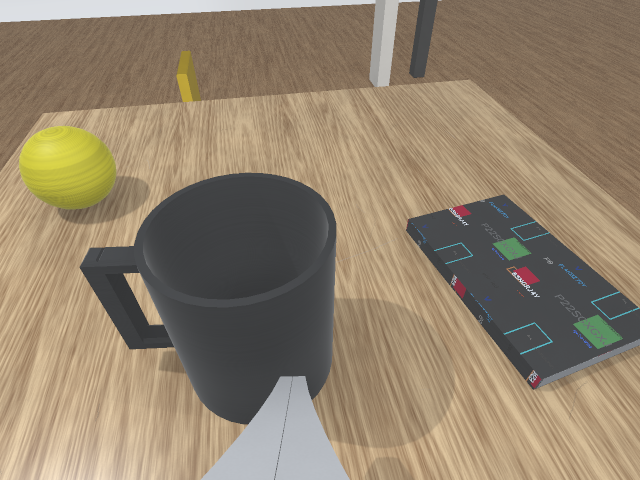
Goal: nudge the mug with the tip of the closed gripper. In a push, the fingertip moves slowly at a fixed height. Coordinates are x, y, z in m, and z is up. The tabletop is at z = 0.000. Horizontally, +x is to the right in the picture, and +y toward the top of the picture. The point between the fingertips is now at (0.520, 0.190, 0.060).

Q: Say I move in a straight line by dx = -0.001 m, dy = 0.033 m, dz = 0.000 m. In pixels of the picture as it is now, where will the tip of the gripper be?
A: (295, 322)

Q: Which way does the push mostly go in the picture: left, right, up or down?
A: up

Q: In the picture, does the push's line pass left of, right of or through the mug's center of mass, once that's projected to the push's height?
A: Right of it

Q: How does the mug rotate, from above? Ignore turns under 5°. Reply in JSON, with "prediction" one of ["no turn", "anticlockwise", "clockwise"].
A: {"prediction": "anticlockwise"}

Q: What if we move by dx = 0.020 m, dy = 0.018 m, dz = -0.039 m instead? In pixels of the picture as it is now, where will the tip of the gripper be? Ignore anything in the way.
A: (339, 394)

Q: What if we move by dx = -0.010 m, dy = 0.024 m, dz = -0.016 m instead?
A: (276, 357)

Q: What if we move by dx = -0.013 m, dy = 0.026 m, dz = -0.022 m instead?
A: (270, 361)

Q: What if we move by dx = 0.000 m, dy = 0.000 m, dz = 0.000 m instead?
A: (293, 391)

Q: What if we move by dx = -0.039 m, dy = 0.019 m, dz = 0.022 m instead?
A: (194, 317)

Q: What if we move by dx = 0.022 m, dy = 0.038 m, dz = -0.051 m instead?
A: (341, 368)
